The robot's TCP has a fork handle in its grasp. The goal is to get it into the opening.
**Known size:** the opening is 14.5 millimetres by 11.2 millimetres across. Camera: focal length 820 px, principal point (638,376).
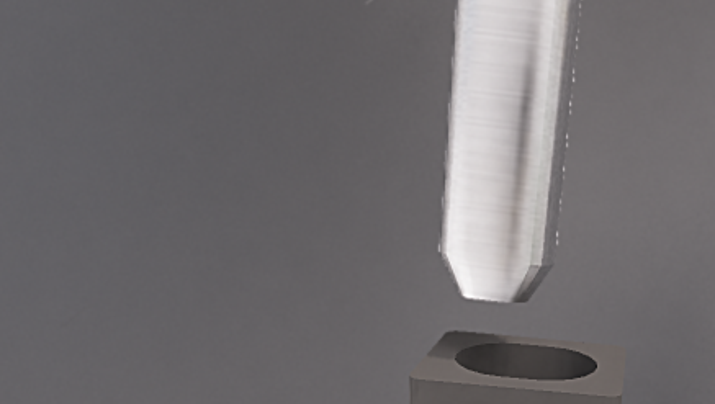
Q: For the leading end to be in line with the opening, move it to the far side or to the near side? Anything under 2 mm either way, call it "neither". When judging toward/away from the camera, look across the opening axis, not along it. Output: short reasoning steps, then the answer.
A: Leading end at (493,297), opening at (526,360)
Gap along the axis ≈ 6.3 mm
Pushed straight in, it lands at (491,357)
Its miss has a component of 1.5 px to the far side
Scale that way ≈ 3.02 px/mm
Offset = 1.5 / 3.02 = 0.5 mm
Answer: neither
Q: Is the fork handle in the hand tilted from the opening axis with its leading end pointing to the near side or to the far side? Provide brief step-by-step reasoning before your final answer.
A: If it were straight, the fork handle would be seen about 76° from end-on
It's seen about 82° from end-on
Its back end leans 82 - 76 = 6° to the far side, so its leading end points to the near side
Answer: Near side
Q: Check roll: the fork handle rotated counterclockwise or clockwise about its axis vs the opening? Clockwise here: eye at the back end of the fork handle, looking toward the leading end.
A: Clockwise
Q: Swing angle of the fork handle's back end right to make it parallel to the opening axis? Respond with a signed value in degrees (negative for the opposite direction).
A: -3
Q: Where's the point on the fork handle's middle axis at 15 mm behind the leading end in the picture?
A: (507,142)
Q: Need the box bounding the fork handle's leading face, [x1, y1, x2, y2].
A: [459, 291, 527, 302]
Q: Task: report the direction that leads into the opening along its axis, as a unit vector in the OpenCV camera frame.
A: [-0.09, 0.94, 0.32]
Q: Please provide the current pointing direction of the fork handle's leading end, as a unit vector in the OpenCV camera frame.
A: [-0.12, 0.97, 0.22]
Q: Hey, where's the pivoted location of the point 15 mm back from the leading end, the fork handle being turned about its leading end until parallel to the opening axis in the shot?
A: (499,142)
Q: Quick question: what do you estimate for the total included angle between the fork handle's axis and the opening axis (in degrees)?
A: 6
